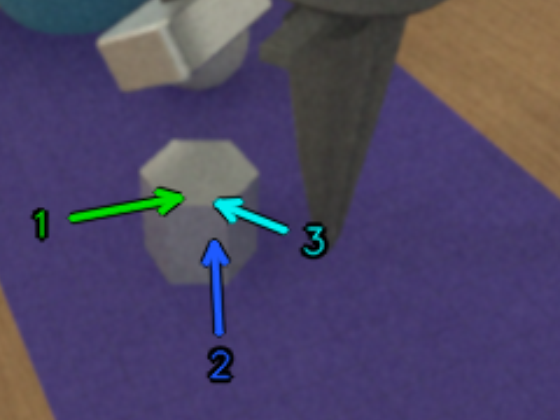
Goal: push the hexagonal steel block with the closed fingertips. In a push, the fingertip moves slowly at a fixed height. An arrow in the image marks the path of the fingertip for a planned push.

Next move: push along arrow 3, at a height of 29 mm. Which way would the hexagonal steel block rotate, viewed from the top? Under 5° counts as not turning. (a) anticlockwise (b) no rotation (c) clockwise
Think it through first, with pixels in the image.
The push goes from (284, 230) to (218, 203).
In the image, it goes mostly left.
The center of mass is at (200, 211). Projected to the push's height, it's at (199, 197).
The push's line passes through the center of mass.
Pushing left, through the center of mass, slides it with almost no turn.
Answer: b
